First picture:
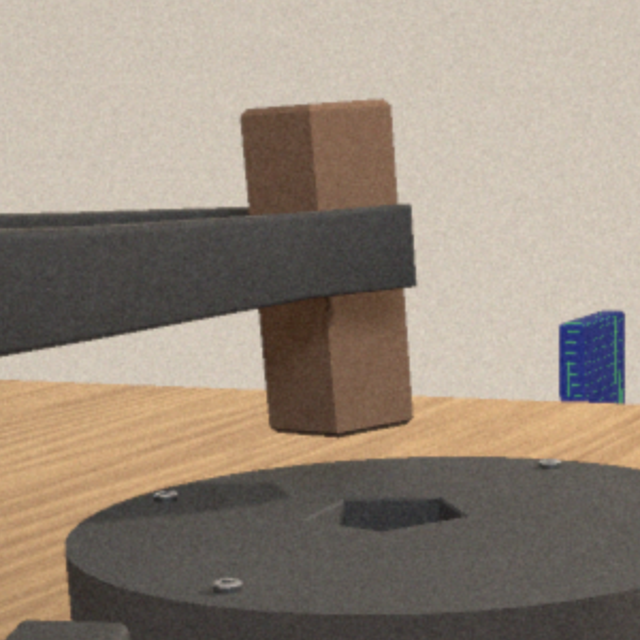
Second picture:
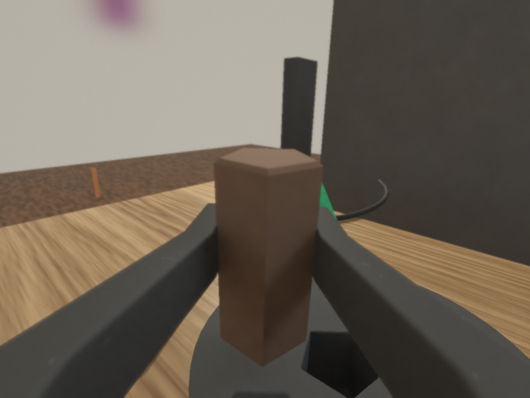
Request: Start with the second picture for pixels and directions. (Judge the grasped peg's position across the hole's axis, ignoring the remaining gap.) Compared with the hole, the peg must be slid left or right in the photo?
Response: Right
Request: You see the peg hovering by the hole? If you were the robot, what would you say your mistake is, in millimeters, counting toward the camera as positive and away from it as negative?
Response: +5.5 mm
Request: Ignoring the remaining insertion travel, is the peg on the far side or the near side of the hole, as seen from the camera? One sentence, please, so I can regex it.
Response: It is on the near side.
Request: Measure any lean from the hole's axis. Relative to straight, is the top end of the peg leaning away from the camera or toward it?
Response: It leans 2 degrees toward the camera.
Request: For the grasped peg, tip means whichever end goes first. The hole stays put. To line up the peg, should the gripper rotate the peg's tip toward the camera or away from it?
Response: Rotate the tip 2° toward the camera.
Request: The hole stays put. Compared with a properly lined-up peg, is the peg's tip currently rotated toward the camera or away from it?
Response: The tip is rotated 2° away from the camera.
